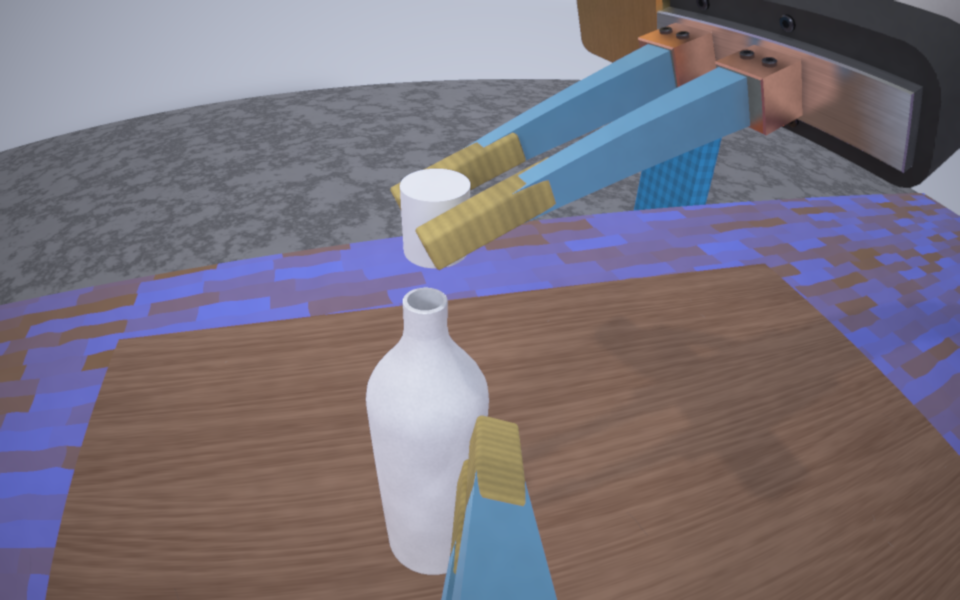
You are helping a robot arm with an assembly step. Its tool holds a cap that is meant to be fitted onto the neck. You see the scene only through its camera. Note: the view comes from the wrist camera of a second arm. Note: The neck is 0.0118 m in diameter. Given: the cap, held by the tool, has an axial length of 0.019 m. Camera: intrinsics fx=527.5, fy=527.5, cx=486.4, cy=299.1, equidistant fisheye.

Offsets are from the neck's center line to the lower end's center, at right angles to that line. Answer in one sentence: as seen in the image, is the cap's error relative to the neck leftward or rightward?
Its error is rightward.
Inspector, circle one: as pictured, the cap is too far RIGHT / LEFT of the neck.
Right
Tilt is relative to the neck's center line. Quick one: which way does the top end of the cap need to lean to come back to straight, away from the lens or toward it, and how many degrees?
Away from the lens, 5°
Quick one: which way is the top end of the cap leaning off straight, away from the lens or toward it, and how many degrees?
Toward the lens, 5°
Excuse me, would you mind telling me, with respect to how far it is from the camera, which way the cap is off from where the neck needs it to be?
Too far from the camera
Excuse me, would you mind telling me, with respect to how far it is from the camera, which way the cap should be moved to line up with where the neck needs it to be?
Nearer the camera
